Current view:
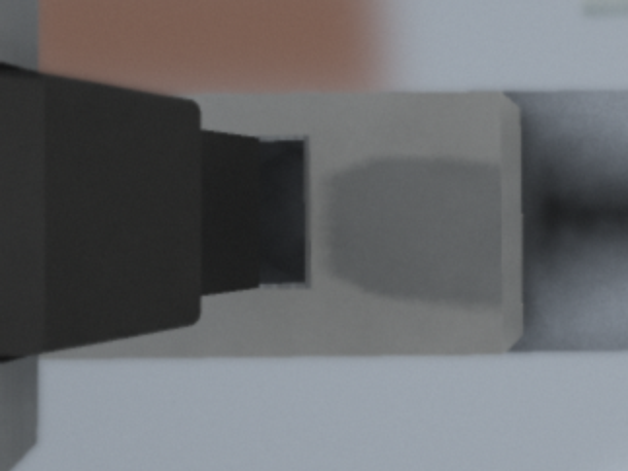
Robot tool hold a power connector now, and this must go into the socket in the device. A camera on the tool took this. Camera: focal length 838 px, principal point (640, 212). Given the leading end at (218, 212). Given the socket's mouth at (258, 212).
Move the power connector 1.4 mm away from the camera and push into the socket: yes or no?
No. That move goes the wrong way. Swing the power connector's back end 9 degrees toward the camera, pivoting on its leading end. Shift the power connector 1.4 mm toward the camera. Then slide it straight in.
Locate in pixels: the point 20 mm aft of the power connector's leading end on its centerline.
(62, 212)
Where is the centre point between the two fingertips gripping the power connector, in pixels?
(15, 212)
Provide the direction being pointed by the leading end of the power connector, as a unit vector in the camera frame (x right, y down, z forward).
[0.16, 0.00, 0.99]
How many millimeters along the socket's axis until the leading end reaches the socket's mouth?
6.5 mm
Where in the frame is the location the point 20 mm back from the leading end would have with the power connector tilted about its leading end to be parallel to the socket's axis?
(99, 212)
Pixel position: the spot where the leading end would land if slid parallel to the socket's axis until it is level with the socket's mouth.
(246, 212)
